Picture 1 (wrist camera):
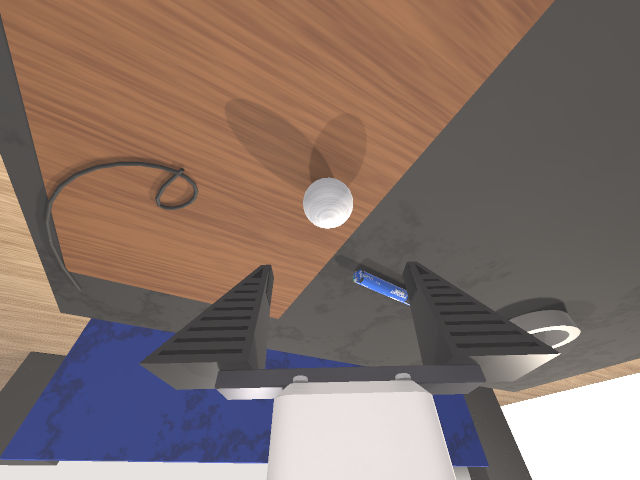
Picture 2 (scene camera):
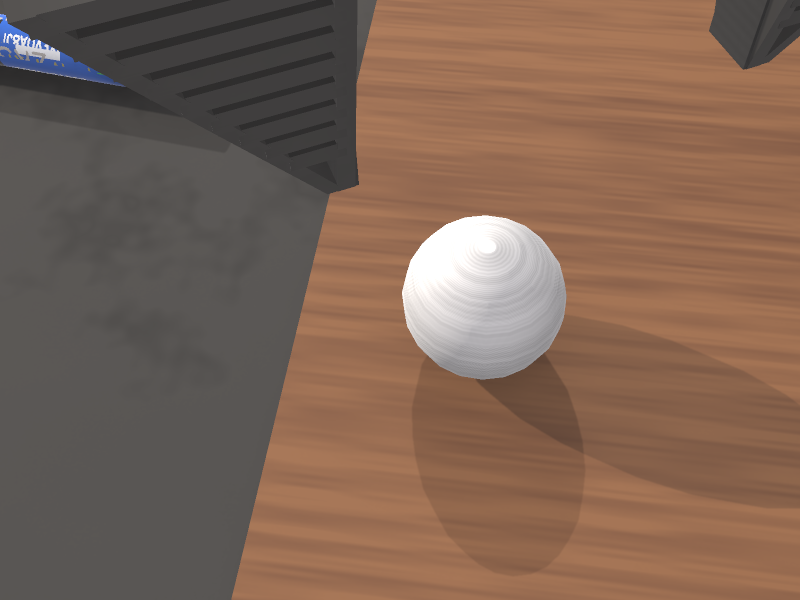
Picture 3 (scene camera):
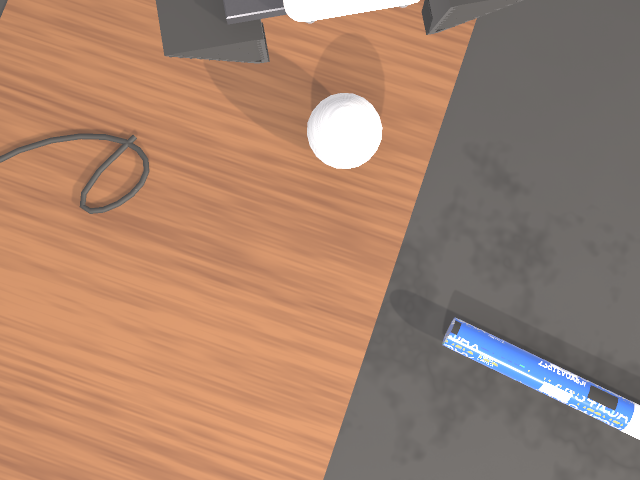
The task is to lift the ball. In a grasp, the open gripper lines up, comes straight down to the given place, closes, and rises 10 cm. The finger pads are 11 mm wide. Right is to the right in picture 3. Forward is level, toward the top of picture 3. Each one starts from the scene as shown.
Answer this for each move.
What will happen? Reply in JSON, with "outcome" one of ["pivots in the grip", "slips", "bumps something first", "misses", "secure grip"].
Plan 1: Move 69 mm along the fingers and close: {"outcome": "slips"}
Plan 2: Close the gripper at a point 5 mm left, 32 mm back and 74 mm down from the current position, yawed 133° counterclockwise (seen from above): {"outcome": "slips"}
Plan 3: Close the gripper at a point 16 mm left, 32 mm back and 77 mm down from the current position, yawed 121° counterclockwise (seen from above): {"outcome": "slips"}
